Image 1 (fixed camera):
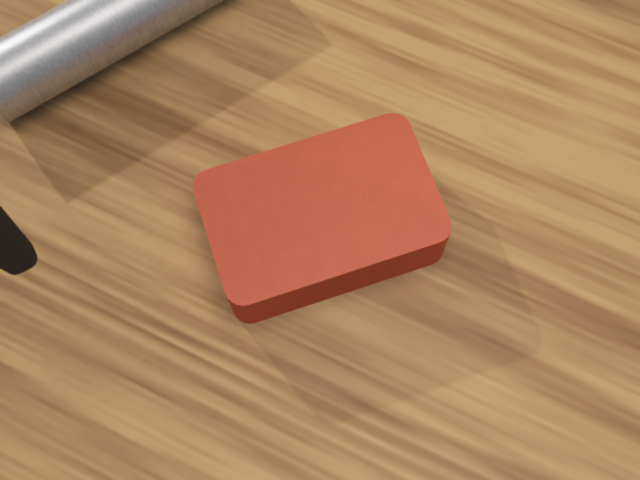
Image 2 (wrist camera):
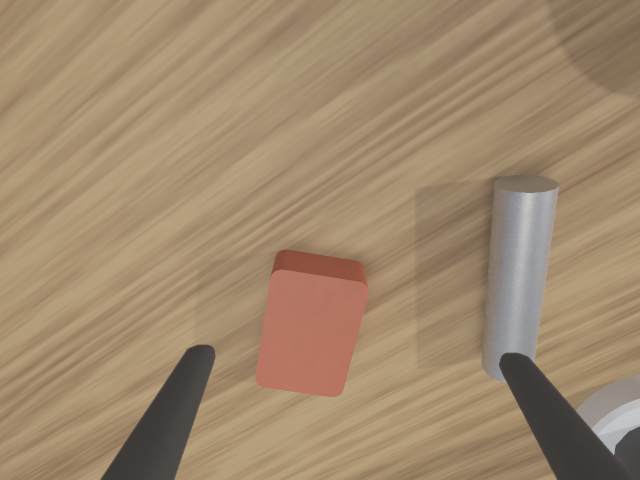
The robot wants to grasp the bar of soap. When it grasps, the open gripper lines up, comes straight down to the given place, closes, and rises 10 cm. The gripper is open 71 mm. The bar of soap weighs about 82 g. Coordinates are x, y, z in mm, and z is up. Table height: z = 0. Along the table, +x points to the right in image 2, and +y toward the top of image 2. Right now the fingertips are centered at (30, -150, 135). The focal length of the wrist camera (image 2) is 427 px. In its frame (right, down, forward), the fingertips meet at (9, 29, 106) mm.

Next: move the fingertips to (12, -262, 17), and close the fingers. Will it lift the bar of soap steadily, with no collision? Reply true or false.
true
